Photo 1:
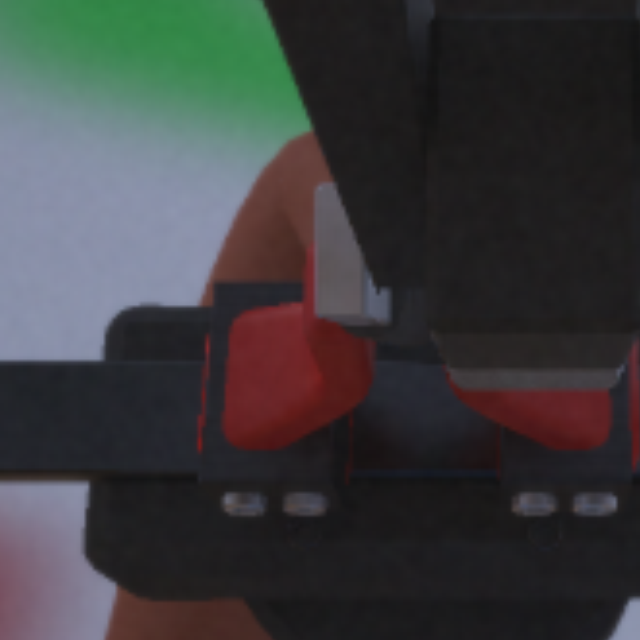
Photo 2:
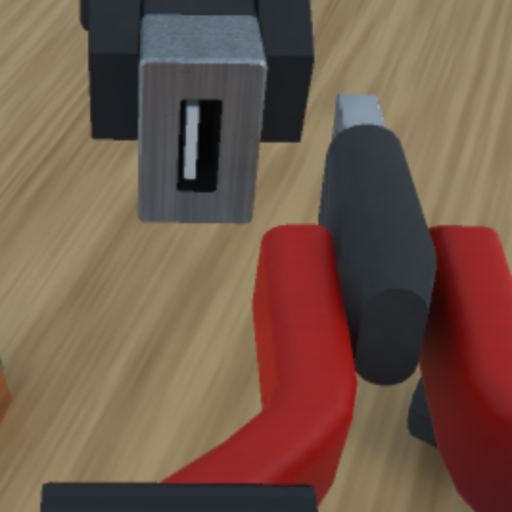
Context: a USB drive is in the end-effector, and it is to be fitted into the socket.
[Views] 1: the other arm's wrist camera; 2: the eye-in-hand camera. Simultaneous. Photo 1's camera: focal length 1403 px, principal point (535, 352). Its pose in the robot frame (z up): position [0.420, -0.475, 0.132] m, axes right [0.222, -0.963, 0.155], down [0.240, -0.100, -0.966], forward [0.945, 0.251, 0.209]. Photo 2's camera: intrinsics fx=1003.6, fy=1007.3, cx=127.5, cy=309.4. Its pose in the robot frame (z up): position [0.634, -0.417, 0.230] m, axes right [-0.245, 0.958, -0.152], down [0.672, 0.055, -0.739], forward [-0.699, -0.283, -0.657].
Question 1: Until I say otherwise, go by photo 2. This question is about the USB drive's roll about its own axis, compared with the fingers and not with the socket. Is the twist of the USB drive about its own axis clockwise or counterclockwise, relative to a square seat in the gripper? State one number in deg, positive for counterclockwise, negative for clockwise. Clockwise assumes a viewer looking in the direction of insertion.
-0.4

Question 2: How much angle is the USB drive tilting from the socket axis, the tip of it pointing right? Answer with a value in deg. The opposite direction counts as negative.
3.2

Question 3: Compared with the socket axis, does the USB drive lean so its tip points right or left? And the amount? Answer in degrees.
right, 3.2°

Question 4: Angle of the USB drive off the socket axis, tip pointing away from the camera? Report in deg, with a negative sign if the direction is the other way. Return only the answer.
7.2

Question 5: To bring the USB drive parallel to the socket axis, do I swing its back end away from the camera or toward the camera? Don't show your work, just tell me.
away

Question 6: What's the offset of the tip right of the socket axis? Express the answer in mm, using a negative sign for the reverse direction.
17

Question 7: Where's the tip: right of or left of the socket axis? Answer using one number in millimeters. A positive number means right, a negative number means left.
17
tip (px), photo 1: (340, 250)
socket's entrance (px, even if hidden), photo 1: (535, 265)
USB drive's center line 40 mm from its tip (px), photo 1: (416, 288)
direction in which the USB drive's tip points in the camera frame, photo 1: [-0.08, -0.04, -1.00]
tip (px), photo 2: (350, 143)
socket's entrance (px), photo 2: (199, 147)
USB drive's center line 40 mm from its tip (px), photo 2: (388, 330)
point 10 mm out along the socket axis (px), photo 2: (201, 191)
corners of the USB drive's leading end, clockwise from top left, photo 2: (337, 92), (377, 94), (363, 191), (324, 189)
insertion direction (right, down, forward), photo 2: [0.02, -0.62, 0.79]
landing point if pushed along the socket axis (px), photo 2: (348, 135)
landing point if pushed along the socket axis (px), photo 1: (337, 245)

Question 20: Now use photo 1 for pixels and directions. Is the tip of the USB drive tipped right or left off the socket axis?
left
